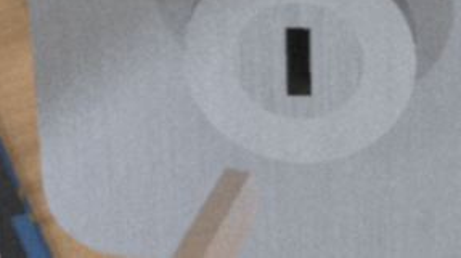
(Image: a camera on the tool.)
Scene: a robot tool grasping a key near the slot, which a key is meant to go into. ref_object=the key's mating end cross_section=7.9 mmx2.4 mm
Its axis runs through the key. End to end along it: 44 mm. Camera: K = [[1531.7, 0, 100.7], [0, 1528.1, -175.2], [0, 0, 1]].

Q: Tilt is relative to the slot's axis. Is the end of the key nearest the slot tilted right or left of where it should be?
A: right
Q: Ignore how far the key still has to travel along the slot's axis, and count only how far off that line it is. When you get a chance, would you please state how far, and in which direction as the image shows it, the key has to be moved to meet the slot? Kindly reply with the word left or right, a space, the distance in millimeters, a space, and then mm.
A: right 4 mm
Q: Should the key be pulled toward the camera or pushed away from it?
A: pulled
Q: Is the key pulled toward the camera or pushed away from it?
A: pushed
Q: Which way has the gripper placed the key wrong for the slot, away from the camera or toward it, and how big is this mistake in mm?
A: Away from the camera, 1 mm.
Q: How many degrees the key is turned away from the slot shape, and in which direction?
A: 3° clockwise
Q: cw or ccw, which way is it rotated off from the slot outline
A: cw
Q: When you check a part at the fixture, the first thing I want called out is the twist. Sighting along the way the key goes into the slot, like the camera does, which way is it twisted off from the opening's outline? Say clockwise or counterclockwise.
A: clockwise
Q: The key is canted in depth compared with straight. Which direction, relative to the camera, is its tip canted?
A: Away from the camera
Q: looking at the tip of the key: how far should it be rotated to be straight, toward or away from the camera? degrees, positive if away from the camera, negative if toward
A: -2°
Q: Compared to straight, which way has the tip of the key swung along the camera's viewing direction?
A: Away from the camera
